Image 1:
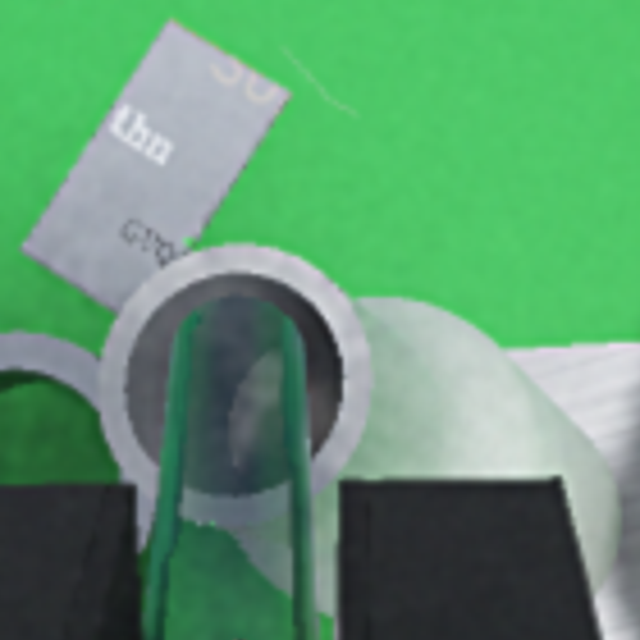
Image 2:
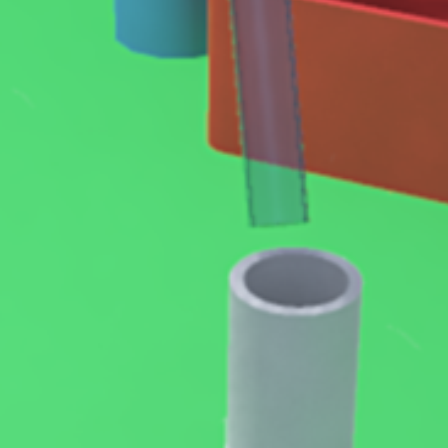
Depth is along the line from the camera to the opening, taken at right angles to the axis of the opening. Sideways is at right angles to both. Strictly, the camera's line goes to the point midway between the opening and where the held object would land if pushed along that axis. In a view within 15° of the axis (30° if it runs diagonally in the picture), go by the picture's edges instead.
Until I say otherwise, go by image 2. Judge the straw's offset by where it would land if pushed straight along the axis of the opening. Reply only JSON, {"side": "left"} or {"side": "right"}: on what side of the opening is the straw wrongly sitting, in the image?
{"side": "left"}
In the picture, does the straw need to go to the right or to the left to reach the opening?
It needs to go to the right.
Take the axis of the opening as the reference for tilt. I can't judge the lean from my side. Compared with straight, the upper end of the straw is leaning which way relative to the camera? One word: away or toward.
away
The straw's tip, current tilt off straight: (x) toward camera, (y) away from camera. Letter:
x
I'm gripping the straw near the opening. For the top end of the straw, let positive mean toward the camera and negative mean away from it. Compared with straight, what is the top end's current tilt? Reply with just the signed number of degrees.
-32
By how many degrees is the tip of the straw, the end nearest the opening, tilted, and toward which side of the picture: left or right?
7° to the right
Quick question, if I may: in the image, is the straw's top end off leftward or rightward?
It is off 7° leftward.
